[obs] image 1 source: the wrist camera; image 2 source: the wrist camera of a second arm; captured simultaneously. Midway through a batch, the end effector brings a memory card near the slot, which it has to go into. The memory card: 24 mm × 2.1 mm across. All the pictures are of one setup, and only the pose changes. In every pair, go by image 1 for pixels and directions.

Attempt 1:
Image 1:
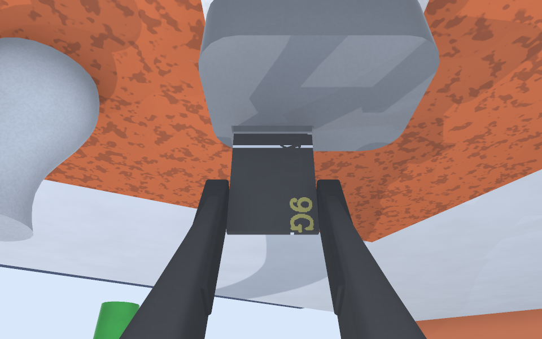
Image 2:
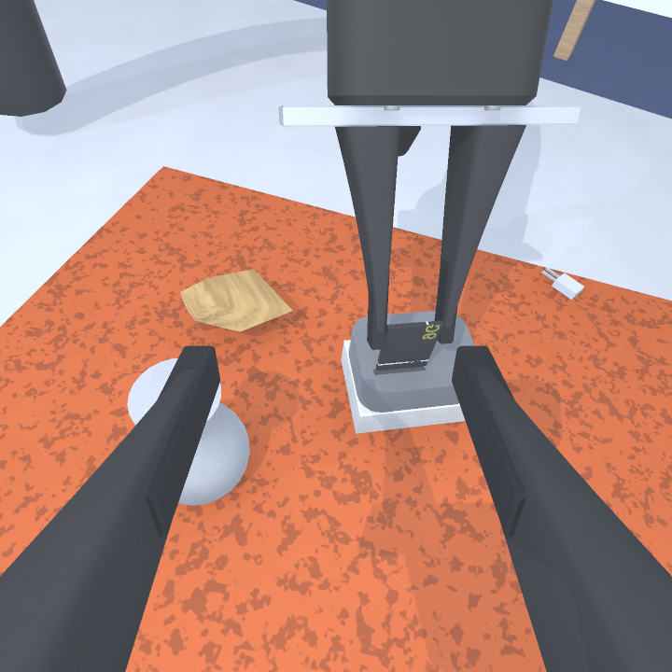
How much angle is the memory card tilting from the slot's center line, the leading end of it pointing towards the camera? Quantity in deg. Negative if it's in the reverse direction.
0.0

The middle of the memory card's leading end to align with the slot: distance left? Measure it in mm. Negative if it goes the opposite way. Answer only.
0.0

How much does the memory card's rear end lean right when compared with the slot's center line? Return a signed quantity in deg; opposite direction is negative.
0.0

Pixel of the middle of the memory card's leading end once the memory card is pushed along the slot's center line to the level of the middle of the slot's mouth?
(272, 129)

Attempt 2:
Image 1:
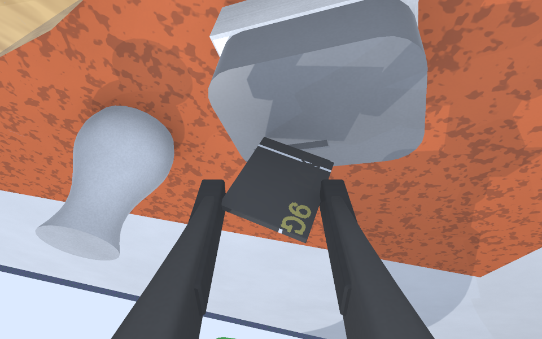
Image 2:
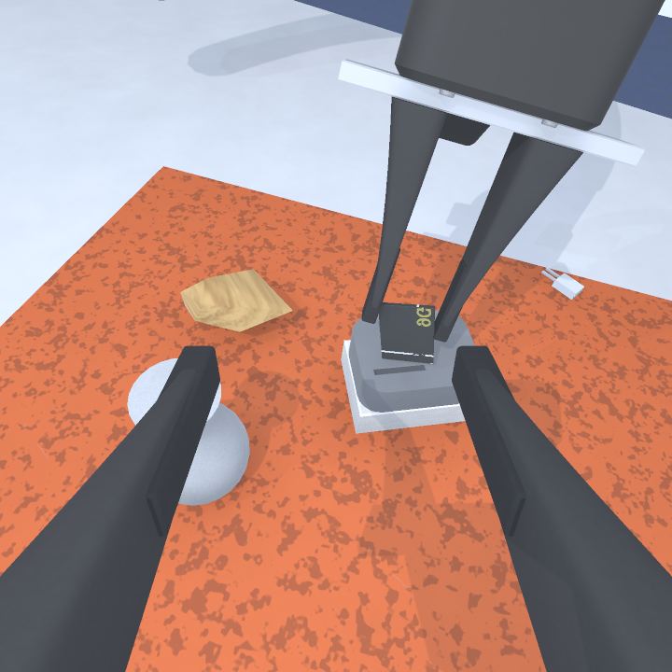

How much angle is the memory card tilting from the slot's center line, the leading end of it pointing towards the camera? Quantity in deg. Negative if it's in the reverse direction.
-11.2

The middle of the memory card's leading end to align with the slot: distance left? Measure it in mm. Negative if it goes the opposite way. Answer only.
2.5

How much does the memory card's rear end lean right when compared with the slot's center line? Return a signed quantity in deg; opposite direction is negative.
-13.3

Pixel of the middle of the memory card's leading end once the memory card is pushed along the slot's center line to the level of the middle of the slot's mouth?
(299, 142)

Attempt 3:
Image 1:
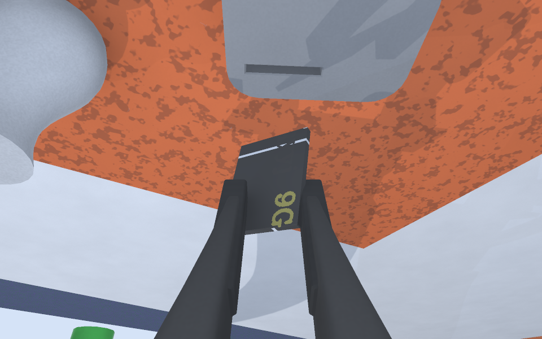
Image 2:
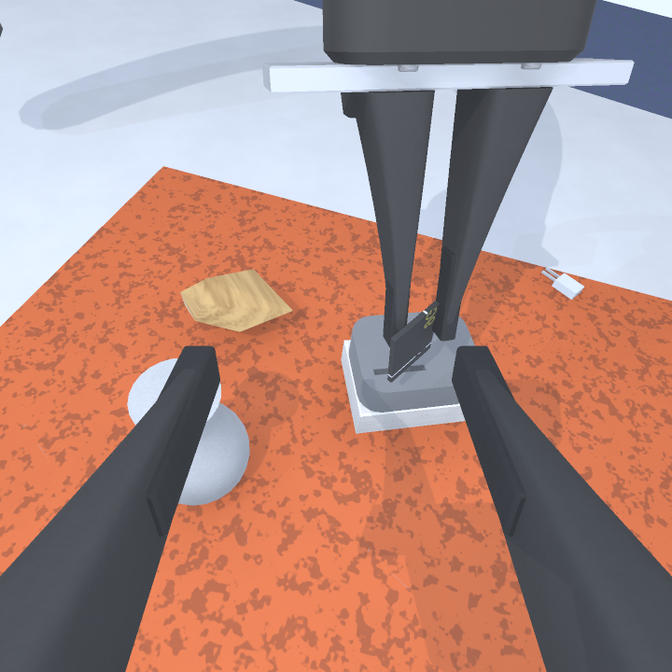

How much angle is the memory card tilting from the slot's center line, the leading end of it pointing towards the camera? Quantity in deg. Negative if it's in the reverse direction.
1.7

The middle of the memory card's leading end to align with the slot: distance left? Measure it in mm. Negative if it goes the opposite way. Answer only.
-3.7

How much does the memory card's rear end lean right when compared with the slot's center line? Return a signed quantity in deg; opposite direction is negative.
-8.2

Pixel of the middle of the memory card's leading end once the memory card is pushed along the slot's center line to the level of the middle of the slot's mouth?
(273, 95)

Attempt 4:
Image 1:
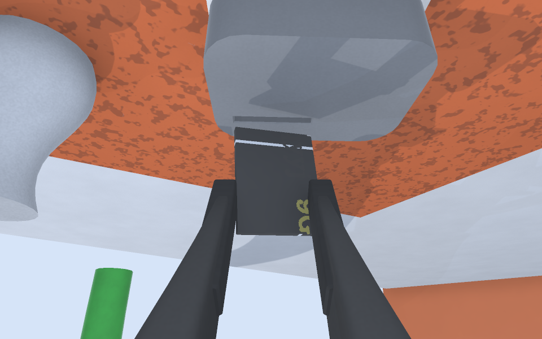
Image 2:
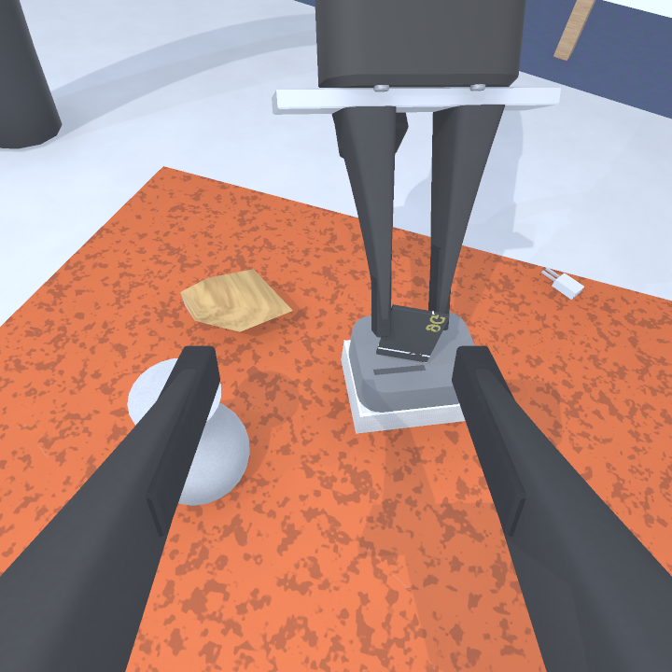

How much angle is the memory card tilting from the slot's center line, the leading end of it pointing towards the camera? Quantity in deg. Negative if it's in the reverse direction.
-1.5

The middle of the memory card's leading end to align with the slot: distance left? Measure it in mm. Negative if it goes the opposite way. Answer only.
0.2

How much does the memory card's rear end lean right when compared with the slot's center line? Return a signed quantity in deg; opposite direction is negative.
4.2

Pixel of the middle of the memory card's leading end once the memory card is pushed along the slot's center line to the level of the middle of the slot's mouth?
(273, 115)
